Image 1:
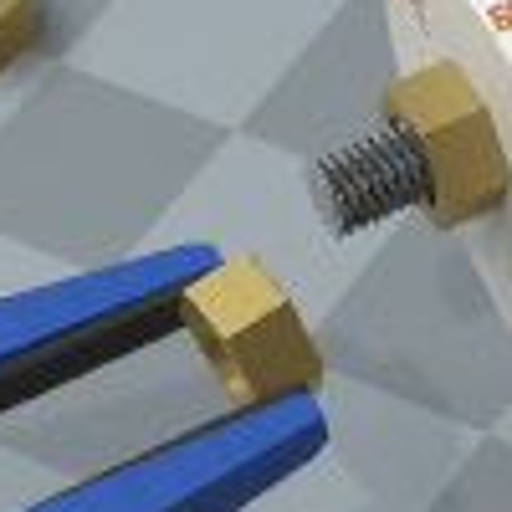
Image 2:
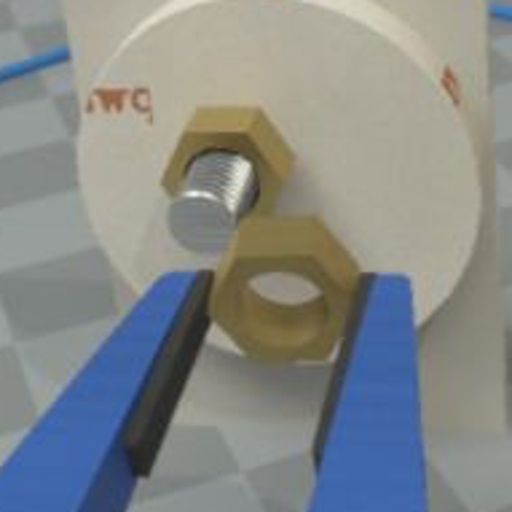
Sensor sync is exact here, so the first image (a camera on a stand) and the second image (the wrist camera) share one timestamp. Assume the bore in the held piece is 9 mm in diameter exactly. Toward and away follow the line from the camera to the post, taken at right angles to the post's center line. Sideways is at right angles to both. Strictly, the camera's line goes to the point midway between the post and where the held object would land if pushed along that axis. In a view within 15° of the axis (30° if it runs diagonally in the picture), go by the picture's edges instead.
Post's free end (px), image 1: (321, 201)
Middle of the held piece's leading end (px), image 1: (284, 319)
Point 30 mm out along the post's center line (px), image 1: (20, 337)
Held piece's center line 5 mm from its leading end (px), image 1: (238, 350)
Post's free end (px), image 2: (200, 224)
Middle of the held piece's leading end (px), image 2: (287, 268)
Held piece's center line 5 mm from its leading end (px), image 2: (283, 298)
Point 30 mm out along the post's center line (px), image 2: (118, 392)
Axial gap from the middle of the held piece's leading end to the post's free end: 9 mm
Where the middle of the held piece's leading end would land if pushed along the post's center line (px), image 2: (304, 223)
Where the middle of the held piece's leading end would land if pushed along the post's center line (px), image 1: (374, 278)
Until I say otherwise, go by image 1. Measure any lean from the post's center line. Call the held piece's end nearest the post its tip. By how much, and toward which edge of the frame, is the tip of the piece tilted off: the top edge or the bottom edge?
8° toward the top edge
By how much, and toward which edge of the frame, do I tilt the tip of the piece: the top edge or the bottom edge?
8° toward the bottom edge
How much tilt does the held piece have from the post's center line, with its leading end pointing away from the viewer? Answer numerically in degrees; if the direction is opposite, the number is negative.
0
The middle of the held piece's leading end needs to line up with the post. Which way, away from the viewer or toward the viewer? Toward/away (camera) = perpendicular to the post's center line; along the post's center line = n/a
Away
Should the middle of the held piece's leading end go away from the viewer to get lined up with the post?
Yes
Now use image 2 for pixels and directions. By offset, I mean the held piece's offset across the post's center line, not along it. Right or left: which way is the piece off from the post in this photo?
It's off to the right.
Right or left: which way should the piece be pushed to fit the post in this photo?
It should be pushed to the left.
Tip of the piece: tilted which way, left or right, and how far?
8° to the left
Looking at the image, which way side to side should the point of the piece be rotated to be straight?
Right
